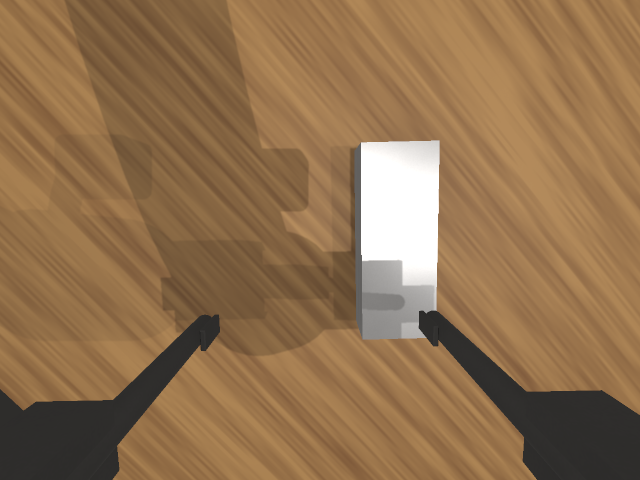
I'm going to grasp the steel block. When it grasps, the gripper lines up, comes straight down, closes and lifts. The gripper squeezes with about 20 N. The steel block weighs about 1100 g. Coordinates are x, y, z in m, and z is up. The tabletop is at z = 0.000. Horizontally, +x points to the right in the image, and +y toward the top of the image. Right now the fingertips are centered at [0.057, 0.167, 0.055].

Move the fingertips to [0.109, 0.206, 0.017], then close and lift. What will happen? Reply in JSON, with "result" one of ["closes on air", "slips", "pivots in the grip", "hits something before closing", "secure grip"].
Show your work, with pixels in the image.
Open fingertips: [322, 236] and [486, 233]
Their height above the table: 0.017 m
Way in: clear.
The fingers overlap it by 0.013 m from their tips.
Width at the pads: 0.042 m
Once gripped, the pads press on it head-on.
Weight: about 1100 g
Center of mass: [393, 240], 0.004 m horizontally from the middle of where it's gripped
The pads can hold that.
Answer: {"result": "secure grip"}

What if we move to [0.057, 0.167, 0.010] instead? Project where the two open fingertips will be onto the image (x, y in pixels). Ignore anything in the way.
[241, 296] and [396, 293]

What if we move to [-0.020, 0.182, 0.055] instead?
[59, 293] and [262, 290]
